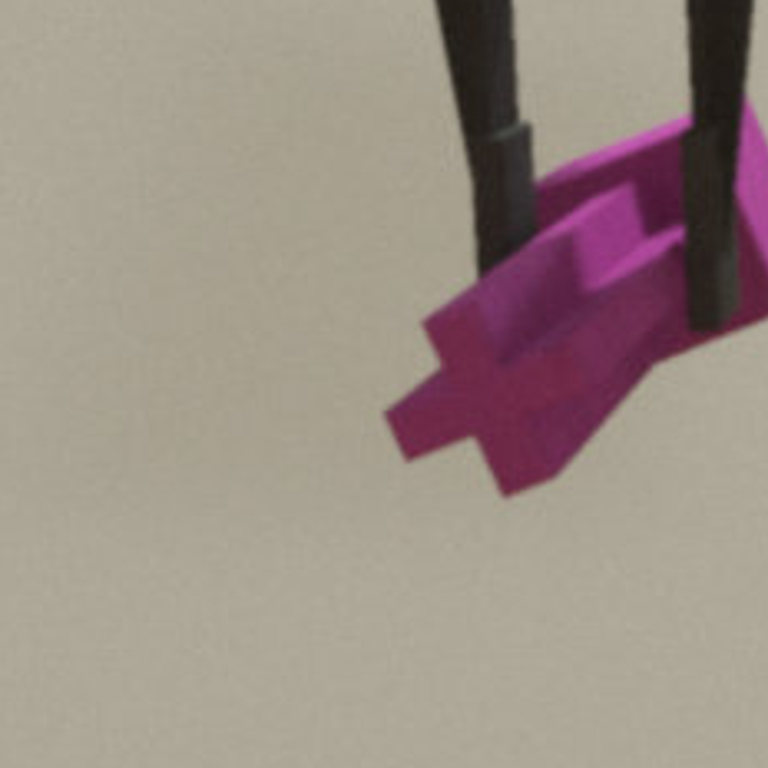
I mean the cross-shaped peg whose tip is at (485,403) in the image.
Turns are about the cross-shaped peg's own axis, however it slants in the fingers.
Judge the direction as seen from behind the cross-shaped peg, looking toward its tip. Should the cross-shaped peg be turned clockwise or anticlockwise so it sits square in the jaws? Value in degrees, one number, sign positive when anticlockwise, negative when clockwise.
20
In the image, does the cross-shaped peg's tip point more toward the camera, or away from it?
toward
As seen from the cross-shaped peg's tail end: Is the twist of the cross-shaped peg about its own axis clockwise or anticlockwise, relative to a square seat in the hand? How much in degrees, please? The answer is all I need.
clockwise, 20°
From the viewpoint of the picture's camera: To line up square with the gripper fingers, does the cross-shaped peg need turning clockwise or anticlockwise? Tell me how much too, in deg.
clockwise, 20°
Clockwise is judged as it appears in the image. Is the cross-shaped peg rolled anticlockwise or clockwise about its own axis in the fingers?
anticlockwise
